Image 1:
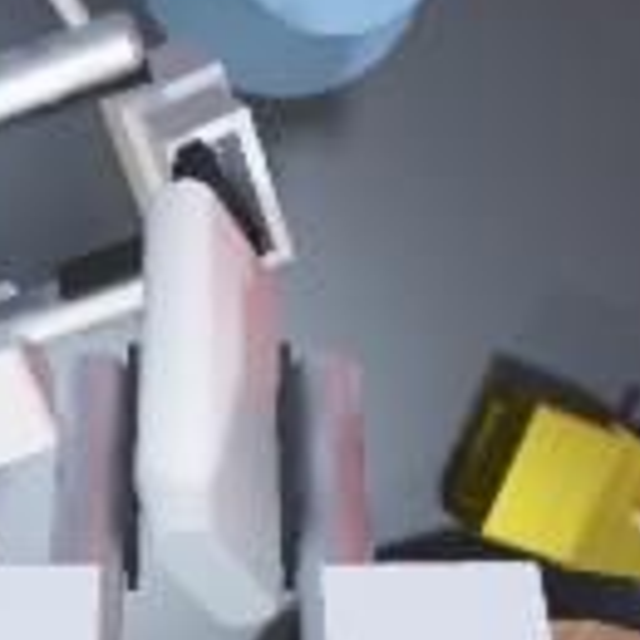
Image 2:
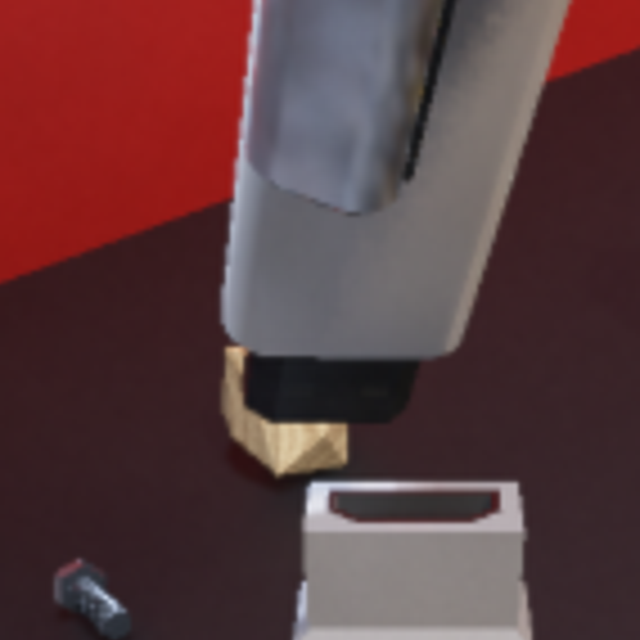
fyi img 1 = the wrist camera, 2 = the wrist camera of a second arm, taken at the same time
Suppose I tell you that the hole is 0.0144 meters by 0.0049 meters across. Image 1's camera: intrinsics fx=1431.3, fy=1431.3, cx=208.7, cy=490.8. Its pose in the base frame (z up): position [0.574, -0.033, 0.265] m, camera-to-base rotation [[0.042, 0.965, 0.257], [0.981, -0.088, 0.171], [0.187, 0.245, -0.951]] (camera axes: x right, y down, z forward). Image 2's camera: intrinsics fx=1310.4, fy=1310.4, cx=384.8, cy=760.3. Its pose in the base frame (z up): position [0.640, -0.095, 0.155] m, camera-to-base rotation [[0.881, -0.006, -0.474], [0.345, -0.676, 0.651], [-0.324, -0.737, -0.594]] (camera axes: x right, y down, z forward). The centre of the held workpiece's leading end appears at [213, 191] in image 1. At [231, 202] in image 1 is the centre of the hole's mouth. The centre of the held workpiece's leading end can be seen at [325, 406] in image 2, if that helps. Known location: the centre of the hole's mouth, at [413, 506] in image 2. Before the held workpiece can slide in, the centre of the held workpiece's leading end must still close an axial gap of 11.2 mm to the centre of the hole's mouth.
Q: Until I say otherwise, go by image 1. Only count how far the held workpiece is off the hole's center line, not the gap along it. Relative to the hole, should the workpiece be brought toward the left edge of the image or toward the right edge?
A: It should be brought toward the right edge.
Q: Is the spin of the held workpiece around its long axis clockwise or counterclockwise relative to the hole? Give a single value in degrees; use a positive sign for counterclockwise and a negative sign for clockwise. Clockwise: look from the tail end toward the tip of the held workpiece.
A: 13.6
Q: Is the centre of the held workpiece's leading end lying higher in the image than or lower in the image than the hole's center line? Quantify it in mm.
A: Higher, 5.9 mm
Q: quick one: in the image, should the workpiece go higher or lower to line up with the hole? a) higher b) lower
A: b
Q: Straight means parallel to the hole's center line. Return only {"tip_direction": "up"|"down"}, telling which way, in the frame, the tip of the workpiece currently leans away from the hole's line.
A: {"tip_direction": "up"}
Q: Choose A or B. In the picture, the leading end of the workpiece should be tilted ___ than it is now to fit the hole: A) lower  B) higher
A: A
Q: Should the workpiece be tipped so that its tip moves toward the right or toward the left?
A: Its tip should move toward the left.
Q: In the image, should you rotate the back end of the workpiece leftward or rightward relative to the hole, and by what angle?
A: Rightward, 17.7°
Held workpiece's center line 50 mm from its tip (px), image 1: [215, 570]
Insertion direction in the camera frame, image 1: [-0.32, -0.50, 0.80]
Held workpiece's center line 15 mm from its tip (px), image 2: [356, 265]
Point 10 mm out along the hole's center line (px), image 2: [414, 402]
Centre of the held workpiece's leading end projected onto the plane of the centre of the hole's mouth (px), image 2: [330, 525]
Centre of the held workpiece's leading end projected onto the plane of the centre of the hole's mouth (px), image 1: [181, 158]
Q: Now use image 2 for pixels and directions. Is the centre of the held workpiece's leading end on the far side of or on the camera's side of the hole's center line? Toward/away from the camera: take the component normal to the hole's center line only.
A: Camera's side
